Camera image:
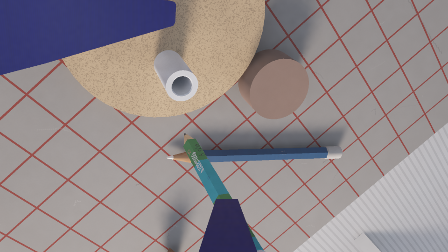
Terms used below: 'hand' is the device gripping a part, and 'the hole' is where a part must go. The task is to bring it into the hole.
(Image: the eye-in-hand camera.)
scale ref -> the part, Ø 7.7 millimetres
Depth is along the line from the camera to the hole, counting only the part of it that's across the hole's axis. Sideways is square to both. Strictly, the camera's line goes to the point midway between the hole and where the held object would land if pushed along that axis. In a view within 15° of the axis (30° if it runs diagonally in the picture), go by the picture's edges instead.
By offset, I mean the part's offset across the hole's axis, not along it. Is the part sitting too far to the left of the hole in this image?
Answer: Yes

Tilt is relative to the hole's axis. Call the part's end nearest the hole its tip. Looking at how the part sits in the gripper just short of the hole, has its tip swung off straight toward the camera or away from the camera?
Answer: Its tip has swung 3° away from the camera.

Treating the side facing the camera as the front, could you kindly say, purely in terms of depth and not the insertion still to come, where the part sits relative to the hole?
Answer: Behind it
